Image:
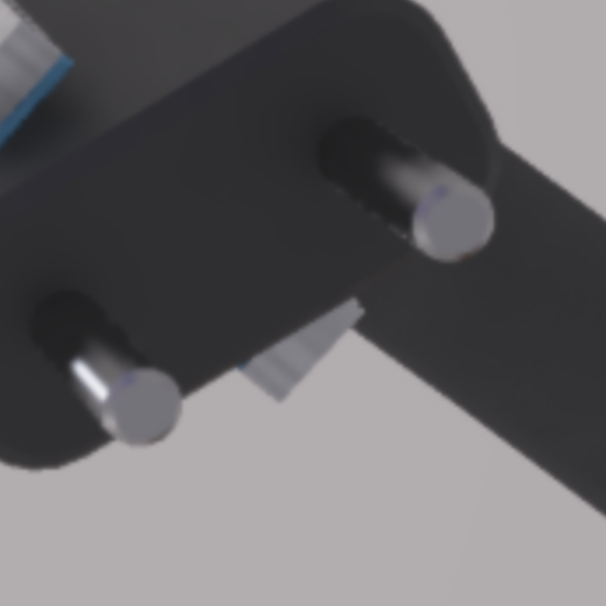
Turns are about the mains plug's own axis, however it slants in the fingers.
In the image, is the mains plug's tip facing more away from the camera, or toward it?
toward
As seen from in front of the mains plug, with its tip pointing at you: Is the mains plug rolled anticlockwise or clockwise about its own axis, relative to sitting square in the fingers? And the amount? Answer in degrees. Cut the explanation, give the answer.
18 degrees clockwise
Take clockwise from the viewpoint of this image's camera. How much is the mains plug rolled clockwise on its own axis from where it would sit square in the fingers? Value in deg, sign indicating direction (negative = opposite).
18
